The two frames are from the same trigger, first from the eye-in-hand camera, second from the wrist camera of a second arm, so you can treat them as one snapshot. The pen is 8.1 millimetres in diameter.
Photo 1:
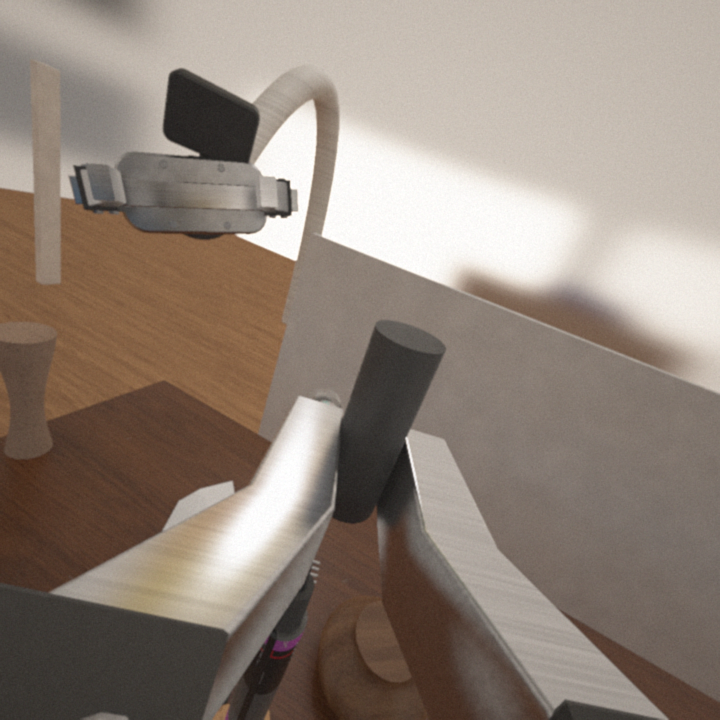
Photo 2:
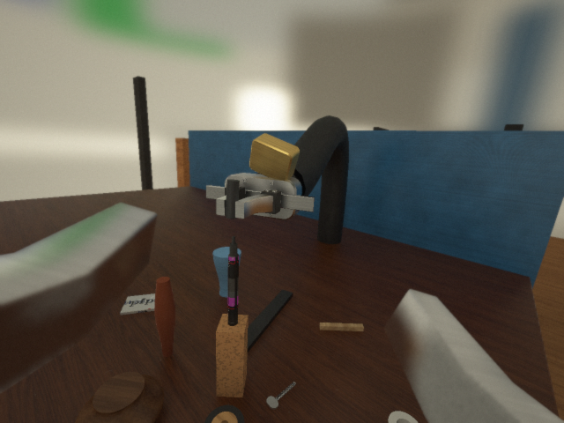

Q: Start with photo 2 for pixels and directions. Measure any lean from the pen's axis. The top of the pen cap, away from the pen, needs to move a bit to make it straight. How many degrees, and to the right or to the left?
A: 2° to the left
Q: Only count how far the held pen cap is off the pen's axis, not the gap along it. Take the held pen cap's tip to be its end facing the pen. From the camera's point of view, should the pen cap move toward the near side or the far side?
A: Toward the near side.
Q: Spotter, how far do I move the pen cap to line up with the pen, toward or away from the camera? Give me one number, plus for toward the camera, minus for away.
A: +1.1 mm
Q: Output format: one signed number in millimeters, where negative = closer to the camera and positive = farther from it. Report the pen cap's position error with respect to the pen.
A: 1.1
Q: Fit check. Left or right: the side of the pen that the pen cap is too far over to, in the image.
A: Left
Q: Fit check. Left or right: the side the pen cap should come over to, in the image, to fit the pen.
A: Right
